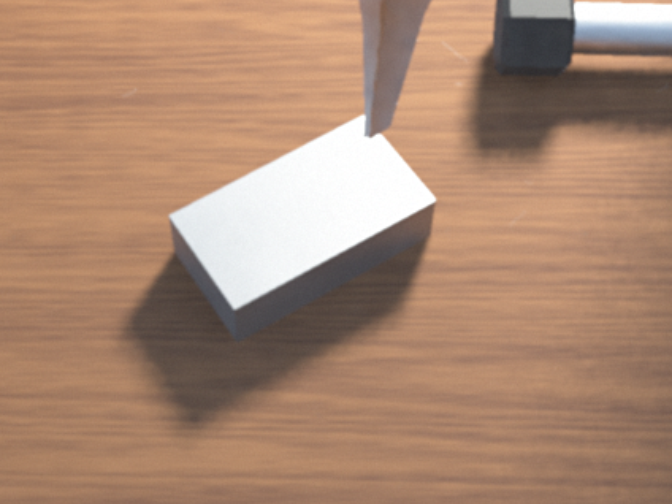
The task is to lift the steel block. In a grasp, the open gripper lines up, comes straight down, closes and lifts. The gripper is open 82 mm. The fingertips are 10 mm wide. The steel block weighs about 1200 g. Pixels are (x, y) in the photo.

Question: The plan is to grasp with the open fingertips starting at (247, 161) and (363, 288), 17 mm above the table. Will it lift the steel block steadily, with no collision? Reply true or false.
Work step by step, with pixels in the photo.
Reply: Way in: clear.
The fingers overlap it by 11 mm from their tips.
Width at the pads: 54 mm
Once gripped, the pads press on it about 5° from head-on.
Weight: about 1200 g
Center of mass: (302, 225), 0 mm horizontally from the middle of where it's gripped
The pads can hold that.
Answer: true
